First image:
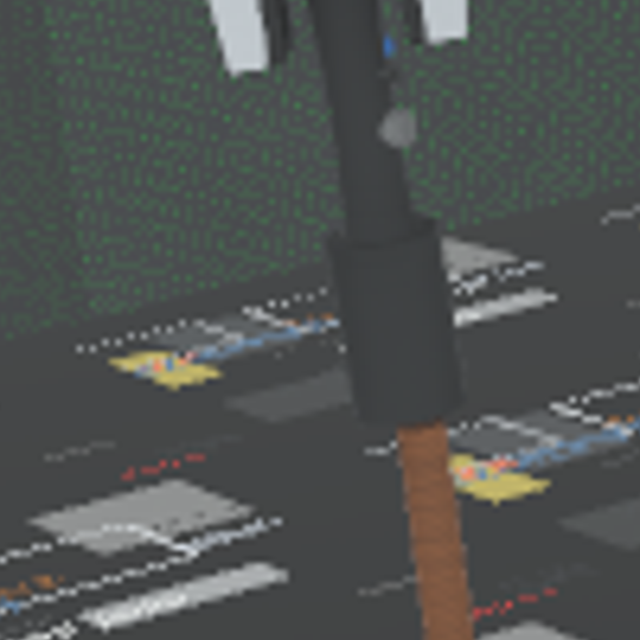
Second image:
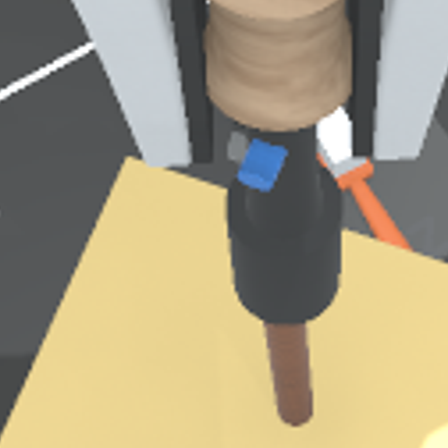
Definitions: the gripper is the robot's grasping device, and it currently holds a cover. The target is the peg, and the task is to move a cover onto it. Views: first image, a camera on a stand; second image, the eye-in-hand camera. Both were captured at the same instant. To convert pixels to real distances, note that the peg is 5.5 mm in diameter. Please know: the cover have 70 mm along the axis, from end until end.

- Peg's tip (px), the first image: (420, 424)
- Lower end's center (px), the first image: (411, 408)
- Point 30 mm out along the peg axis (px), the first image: (384, 160)
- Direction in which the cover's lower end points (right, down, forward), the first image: [0.16, 0.98, 0.12]
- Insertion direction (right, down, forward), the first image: [0.13, 0.99, 0.08]
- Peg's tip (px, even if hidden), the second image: (281, 290)
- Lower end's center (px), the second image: (286, 277)
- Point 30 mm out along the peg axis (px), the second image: (269, 191)
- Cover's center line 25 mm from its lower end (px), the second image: (283, 185)
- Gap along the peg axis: 2.1 mm
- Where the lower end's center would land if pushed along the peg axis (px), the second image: (287, 283)
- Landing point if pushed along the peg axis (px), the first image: (413, 427)
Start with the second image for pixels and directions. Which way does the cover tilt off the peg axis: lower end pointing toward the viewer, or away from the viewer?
Toward
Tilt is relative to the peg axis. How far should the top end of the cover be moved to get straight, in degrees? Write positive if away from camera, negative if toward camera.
-3°
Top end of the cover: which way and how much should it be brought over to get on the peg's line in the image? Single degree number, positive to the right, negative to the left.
-2°
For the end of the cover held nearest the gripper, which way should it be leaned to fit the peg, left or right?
left
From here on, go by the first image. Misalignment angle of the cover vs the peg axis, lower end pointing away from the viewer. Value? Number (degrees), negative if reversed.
3
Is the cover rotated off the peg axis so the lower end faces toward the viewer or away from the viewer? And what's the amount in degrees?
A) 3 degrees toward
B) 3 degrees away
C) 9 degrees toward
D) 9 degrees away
B
